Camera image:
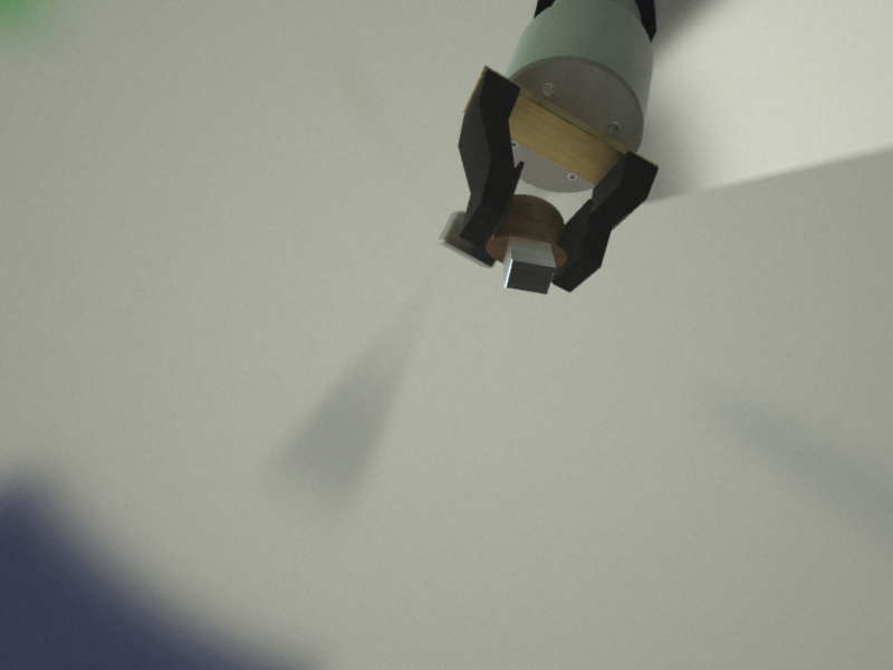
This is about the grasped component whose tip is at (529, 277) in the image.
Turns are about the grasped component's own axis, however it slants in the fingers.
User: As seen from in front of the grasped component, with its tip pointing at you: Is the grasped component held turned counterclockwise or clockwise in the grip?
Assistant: counterclockwise
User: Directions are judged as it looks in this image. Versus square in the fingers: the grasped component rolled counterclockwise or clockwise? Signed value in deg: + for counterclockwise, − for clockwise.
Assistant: 18
